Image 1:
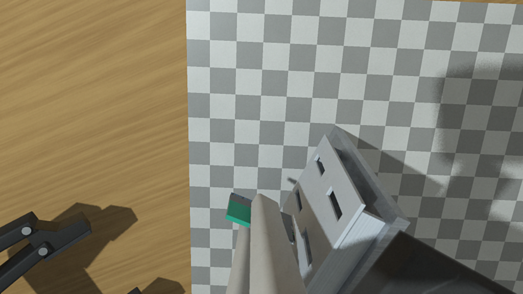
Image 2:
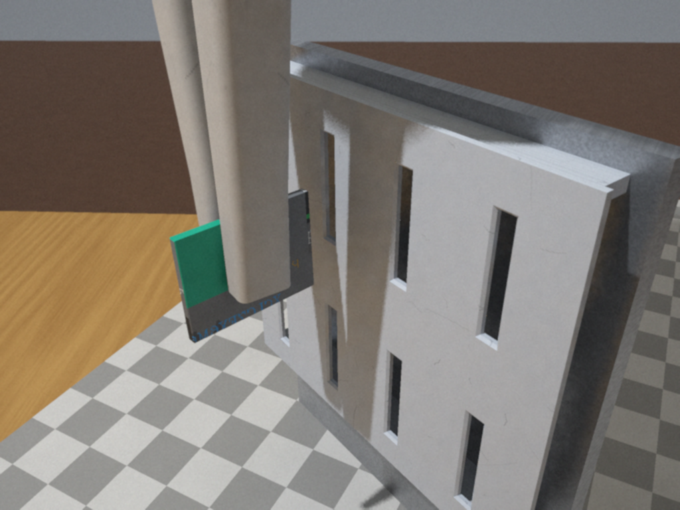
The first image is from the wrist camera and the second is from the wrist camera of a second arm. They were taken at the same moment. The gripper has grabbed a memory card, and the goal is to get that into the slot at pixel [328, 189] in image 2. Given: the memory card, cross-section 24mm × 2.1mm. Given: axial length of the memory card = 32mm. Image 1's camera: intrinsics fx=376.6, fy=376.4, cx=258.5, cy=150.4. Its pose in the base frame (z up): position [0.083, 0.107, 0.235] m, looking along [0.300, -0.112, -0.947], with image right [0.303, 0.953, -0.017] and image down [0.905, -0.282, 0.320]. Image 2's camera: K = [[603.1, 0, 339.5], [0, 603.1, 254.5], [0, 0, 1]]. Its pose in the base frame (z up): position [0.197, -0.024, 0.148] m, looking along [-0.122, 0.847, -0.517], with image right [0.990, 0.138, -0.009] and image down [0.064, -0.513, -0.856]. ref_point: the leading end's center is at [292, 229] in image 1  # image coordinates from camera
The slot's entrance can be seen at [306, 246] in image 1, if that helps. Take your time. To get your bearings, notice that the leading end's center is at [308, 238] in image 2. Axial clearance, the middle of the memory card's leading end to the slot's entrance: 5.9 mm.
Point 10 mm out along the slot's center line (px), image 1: [286, 237]
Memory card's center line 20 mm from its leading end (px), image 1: [252, 214]
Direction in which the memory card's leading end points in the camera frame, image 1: [0.92, 0.38, 0.11]
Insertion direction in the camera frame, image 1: [0.89, 0.43, 0.13]
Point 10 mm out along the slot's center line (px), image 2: [291, 202]
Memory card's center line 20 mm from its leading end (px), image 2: [233, 270]
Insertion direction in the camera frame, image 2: [0.79, -0.32, 0.52]
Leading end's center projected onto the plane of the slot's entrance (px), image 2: [329, 230]
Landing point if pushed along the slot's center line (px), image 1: [303, 234]

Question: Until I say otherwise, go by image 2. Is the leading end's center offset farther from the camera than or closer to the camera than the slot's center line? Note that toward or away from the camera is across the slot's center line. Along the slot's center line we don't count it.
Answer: Farther

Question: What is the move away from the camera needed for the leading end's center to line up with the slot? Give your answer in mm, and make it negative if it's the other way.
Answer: -5.3

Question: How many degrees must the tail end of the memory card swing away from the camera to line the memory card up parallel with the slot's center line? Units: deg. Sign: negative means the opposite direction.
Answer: +3

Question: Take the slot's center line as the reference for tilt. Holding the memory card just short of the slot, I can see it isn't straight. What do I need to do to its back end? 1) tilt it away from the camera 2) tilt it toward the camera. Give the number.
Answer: 1

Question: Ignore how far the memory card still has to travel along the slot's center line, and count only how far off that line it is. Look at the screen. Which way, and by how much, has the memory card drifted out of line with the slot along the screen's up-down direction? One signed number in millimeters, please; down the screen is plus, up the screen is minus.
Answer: +8.8 mm

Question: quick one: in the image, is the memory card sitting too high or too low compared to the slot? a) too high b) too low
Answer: b

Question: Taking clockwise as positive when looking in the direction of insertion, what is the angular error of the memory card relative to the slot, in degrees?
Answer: -2°

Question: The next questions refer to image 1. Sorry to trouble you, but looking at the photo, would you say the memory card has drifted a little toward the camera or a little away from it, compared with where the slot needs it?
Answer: away

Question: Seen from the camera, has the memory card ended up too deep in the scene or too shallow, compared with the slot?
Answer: Too deep
